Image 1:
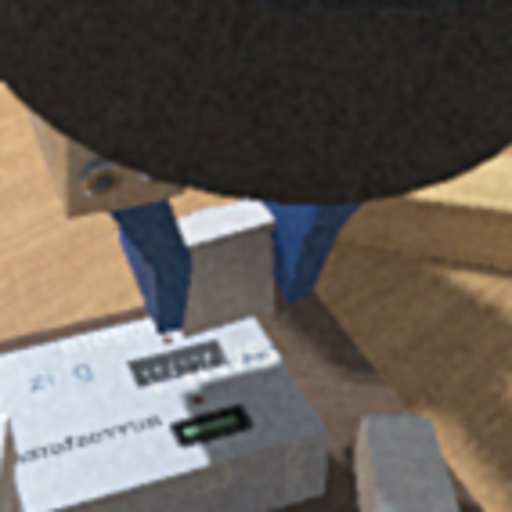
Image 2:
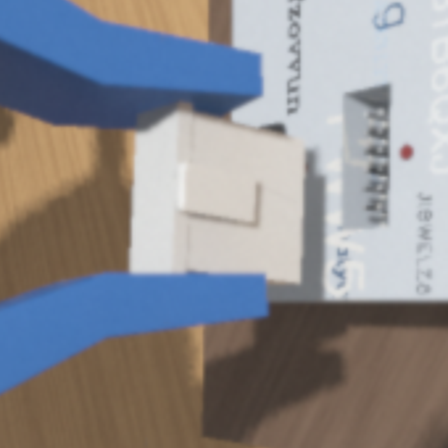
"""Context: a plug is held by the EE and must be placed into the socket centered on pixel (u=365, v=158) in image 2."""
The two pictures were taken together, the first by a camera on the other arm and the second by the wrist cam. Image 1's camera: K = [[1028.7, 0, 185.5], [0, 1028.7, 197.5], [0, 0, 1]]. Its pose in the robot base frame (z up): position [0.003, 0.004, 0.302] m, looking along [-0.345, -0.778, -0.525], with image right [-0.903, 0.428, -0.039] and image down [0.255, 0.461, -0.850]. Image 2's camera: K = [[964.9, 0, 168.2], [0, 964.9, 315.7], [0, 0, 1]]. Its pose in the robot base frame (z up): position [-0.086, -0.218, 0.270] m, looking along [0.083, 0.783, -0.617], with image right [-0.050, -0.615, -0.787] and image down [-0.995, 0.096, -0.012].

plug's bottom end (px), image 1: (222,314)
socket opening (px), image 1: (178,362)
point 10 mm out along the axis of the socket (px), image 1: (176,321)
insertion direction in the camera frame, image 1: [0.04, 0.85, 0.53]
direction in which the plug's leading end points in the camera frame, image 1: [0.08, 0.83, 0.55]
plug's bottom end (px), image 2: (283,214)
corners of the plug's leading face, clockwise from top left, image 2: (265,149), (306,139), (301,283), (260,285)
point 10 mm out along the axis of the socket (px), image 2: (312,149)
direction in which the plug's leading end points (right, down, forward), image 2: [0.79, 0.06, 0.61]
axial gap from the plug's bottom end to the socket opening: 11.8 mm
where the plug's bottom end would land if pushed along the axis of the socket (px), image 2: (345,221)
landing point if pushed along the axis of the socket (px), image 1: (223,362)
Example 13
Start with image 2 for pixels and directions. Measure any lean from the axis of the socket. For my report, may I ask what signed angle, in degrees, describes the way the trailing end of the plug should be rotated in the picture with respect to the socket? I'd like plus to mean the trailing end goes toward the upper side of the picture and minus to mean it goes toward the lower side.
-3°
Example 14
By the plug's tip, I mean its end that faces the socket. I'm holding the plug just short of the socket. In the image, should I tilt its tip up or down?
Up
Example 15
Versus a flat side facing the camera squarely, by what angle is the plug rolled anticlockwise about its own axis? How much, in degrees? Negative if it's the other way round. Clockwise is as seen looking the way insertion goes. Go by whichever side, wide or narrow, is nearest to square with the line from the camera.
13
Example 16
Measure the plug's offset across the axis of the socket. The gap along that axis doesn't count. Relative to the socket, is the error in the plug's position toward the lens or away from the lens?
Away from the lens
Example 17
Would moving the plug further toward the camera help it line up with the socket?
Yes
